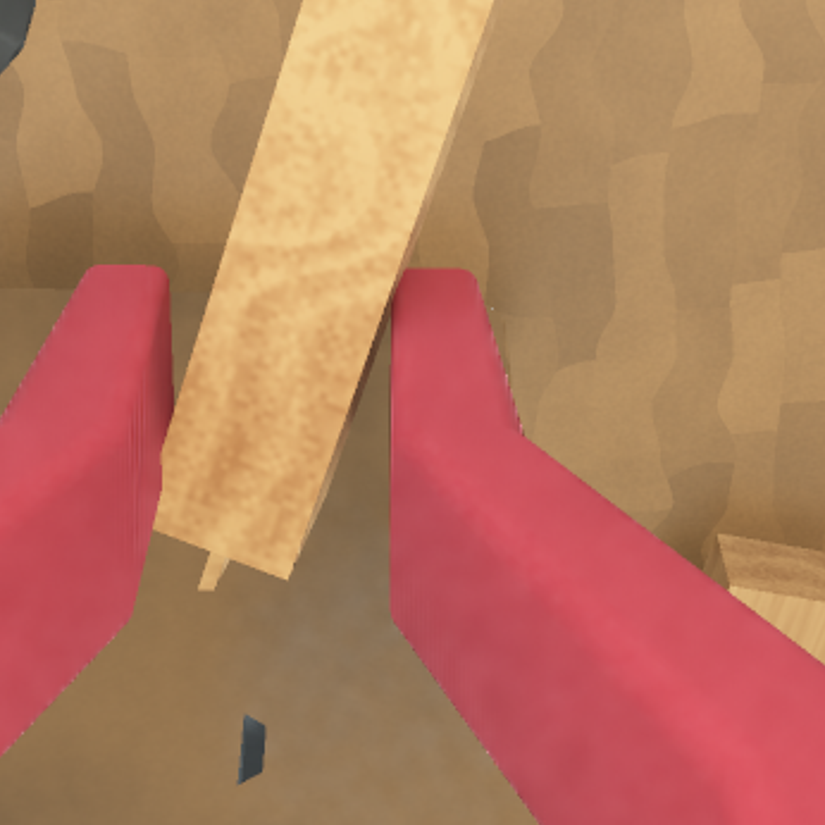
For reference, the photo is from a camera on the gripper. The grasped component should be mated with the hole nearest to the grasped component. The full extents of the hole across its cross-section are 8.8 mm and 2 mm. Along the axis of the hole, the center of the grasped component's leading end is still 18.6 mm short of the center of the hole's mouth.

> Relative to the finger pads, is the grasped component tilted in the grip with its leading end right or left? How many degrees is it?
18° left
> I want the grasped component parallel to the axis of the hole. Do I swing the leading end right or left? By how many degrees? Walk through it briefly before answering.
Leading end at (215, 573)
30 mm back along its center line: (327, 238)
If it were straight, that would be at (205, 239)
The difference has a component of 123.7 px right
At about 13.77 px/mm, that's 123.7 / 13.77 = 9.0 mm
Its back end leans asin(9.0 / 30) = 17° that way, so its leading end points left
=> 17° right
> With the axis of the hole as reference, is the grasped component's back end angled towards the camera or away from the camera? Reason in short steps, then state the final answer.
If it were straight, the grasped component would be seen about 53° from end-on
It's seen about 59° from end-on
Its back end leans 59 - 53 = 6° away from the camera, so its leading end points towards the camera
=> Away
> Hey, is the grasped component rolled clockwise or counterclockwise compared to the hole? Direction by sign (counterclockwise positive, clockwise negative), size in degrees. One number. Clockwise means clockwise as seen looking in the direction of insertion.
-11
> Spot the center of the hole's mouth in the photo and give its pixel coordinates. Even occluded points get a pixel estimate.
(252, 748)
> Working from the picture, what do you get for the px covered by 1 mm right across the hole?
11.8
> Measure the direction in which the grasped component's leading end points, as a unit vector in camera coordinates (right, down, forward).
[-0.31, 0.87, 0.38]
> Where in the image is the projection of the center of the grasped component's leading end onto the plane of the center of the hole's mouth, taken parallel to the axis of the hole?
(220, 748)
